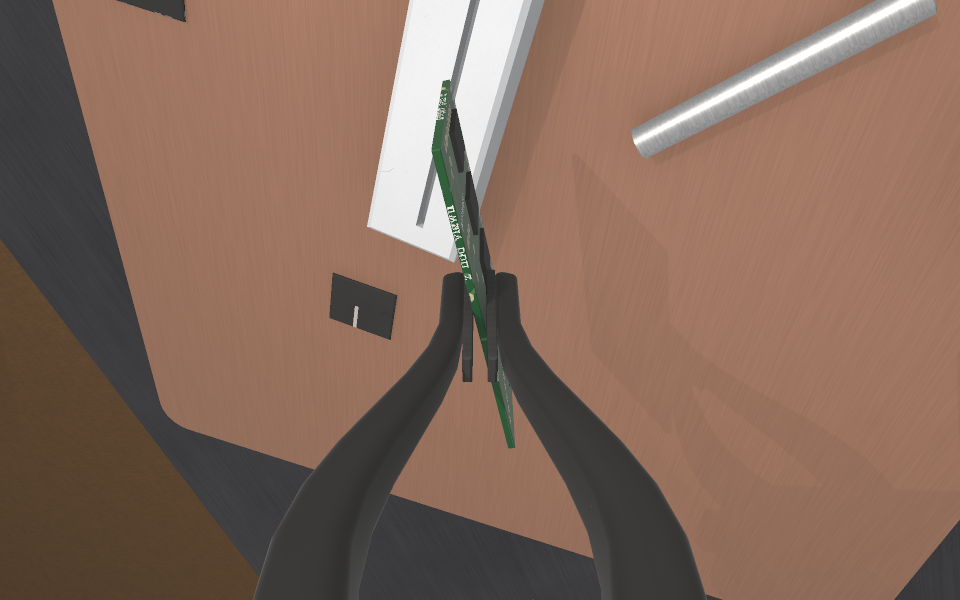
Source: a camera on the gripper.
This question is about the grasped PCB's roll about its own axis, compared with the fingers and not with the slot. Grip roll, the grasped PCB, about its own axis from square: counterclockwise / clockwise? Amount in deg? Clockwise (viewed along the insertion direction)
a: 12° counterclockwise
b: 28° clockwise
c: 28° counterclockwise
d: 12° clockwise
a

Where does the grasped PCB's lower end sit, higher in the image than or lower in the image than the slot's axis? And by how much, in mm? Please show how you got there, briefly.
Leading end at [479, 225], slot at [446, 117]
Gap along the axis ≈ 28.0 mm
Pushed straight in, it lands at [509, 180]
Its miss has a component of 56.1 px toward the bottom of the picture
Scale that way ≈ 3.49 px/mm
Offset = 56.1 / 3.49 = 16.1 mm
Answer: Lower, 16.1 mm

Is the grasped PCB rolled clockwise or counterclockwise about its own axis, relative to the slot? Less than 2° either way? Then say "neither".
Counterclockwise

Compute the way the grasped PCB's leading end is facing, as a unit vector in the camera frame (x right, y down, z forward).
[0.00, -0.56, 0.83]

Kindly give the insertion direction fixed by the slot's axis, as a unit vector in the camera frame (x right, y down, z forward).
[0.29, -0.53, 0.79]

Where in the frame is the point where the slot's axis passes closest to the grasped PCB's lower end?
[406, 154]
